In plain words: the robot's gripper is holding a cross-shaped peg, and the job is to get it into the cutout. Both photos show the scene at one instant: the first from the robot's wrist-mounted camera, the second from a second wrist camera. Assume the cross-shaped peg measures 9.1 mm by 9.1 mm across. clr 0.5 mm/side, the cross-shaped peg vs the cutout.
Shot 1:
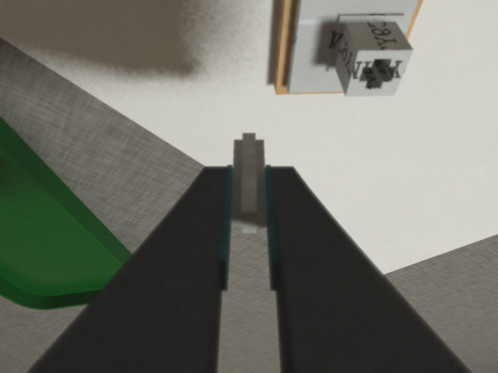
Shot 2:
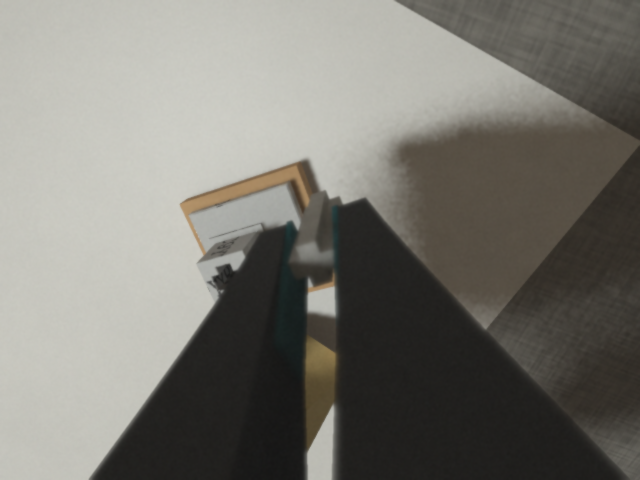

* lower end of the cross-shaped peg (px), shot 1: [248, 144]
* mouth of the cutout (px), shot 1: [377, 74]
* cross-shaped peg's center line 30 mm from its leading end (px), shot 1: [248, 222]
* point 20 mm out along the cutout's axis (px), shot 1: [398, 119]
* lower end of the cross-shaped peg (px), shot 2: [325, 208]
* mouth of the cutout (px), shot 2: [229, 280]
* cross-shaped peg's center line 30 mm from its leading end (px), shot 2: [314, 264]
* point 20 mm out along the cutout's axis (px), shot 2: [203, 314]
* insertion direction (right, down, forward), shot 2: [0.16, -0.38, 0.91]
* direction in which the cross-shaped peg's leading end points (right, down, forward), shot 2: [0.08, -0.42, 0.91]
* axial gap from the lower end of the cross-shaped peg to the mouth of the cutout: 11.6 mm
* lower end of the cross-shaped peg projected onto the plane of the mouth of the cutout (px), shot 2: [331, 195]
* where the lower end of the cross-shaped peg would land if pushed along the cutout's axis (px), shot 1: [246, 119]
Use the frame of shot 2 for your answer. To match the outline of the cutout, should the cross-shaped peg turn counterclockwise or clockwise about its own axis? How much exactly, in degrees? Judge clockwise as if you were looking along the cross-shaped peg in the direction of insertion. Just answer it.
clockwise, 1 degree
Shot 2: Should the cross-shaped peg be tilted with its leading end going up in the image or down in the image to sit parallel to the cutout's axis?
down
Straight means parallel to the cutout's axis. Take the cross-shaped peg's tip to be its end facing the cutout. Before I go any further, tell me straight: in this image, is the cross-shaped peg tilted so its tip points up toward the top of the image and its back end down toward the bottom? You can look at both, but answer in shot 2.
Yes
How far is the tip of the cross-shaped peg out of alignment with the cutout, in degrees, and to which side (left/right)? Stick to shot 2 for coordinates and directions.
5 degrees, left
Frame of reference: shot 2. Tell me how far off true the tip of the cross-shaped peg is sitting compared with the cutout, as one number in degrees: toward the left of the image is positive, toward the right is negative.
5°
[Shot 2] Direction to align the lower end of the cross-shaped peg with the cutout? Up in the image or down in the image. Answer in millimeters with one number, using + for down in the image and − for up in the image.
+28.6
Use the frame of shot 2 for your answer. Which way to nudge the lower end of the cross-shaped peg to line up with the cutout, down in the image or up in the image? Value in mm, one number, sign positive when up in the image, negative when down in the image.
-28.6
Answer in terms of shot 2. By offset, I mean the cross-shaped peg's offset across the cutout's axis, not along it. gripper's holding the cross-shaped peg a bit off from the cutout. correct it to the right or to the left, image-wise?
to the left
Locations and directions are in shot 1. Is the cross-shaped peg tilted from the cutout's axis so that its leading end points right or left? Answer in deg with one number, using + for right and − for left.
+2
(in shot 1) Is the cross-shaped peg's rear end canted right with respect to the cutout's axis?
no
